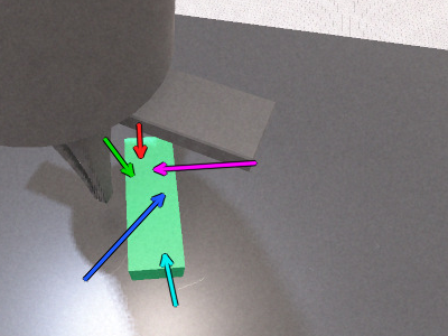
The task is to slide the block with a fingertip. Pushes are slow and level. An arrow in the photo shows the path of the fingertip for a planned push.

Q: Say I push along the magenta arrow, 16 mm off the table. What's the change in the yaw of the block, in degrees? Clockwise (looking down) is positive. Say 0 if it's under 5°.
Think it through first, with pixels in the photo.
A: The push goes from (254, 163) to (155, 169).
In the photo, it goes mostly left.
The center of mass is at (152, 205). Projected to the push's height, it's at (152, 200).
The push's line passes above the center of mass.
Pushing left, above the center of mass, turns it counterclockwise.
Answer: -19
